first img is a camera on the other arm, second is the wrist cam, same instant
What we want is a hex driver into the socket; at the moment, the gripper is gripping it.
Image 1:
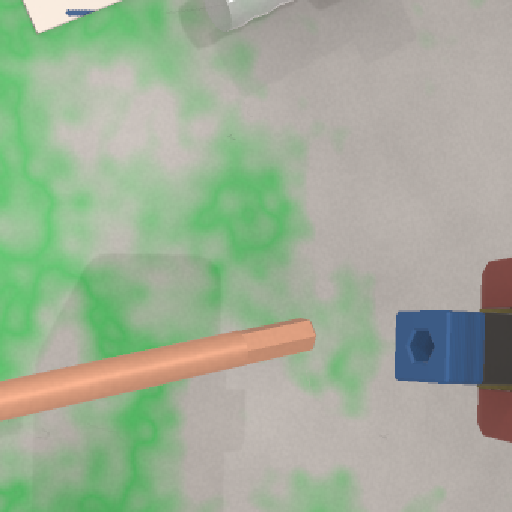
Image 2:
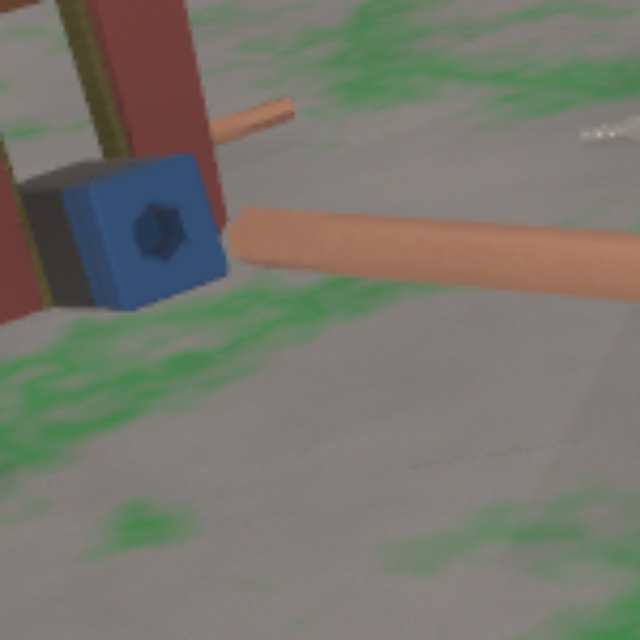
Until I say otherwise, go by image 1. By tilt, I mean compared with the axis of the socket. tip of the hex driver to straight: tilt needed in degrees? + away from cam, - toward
+7.7°
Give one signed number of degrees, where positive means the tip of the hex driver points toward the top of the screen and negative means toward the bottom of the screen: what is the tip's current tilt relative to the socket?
13.0
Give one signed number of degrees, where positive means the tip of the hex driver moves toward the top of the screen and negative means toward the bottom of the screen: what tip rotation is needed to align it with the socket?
-13.0
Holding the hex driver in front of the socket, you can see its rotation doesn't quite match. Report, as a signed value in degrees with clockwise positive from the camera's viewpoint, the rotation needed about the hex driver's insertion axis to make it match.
-7.0 degrees
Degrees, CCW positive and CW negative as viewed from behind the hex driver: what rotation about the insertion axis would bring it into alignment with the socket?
7.0°
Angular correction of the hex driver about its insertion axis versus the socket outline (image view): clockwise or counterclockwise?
counterclockwise
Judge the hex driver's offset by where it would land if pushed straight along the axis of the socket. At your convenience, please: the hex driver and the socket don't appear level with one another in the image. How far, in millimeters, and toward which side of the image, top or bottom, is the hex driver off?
Toward the top, 1.2 mm
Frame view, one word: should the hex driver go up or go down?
down
